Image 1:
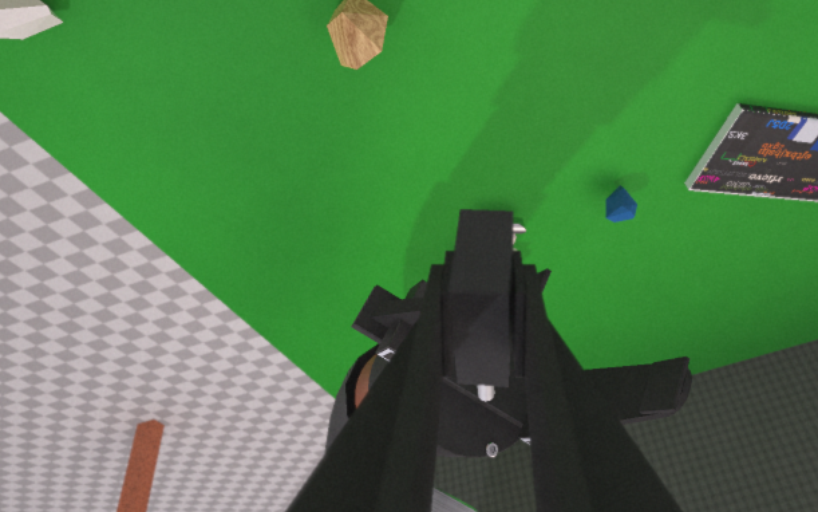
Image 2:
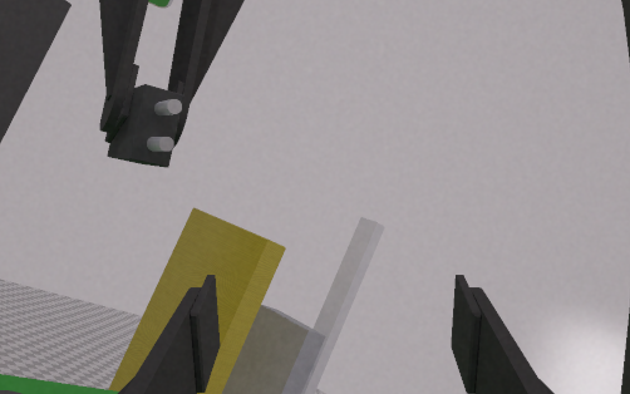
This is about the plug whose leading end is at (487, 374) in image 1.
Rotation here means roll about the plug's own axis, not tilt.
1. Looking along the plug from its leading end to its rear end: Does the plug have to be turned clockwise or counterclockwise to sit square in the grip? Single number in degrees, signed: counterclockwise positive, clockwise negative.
-4

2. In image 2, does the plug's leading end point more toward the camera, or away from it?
Toward
